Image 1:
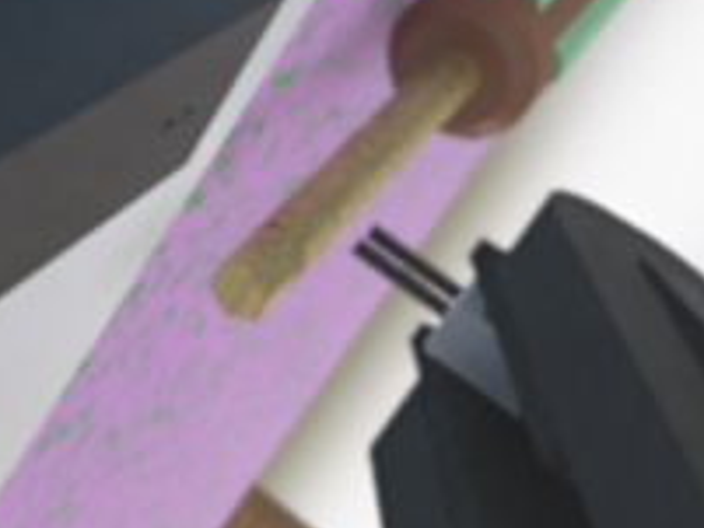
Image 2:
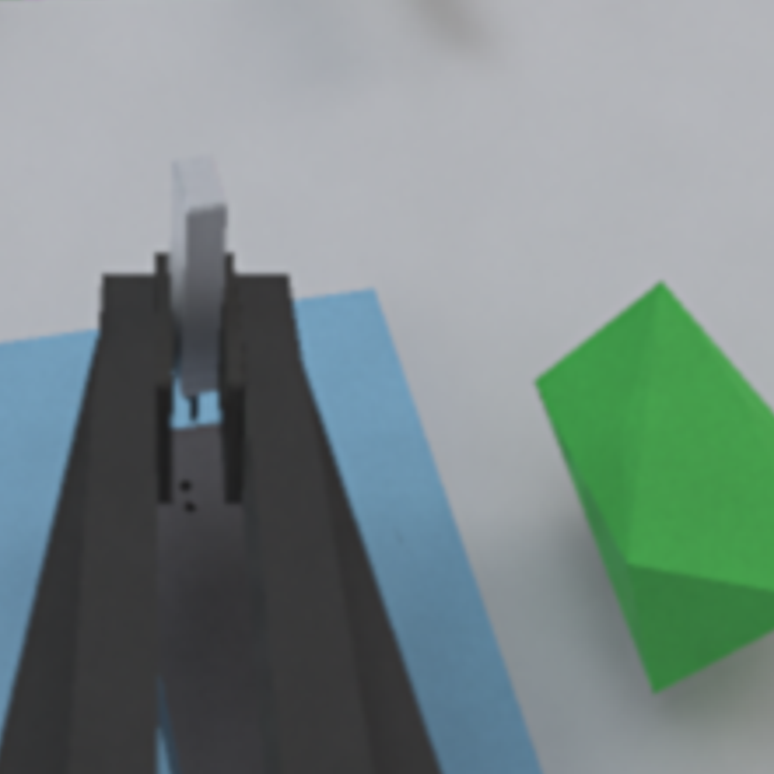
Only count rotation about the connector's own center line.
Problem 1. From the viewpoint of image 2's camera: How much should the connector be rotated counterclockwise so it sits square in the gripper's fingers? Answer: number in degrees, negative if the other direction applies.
-11
